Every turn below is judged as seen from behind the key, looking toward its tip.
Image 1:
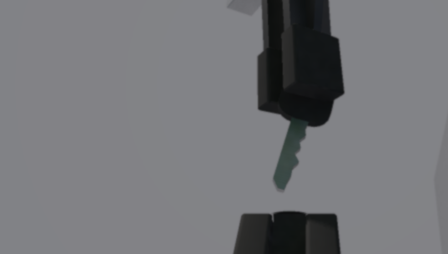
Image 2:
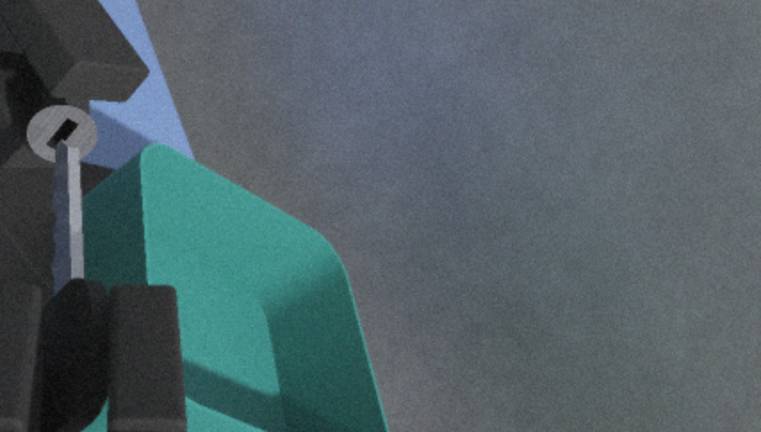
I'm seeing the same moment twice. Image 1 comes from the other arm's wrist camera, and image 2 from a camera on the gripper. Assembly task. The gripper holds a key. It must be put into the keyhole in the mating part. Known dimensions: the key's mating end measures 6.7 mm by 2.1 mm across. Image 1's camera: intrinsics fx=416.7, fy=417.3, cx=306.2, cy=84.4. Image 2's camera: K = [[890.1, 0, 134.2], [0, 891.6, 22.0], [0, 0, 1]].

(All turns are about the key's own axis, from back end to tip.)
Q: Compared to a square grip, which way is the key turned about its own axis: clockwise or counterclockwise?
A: clockwise
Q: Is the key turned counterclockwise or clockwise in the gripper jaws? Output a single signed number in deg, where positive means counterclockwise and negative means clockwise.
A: -28
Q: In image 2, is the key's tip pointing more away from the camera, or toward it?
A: away
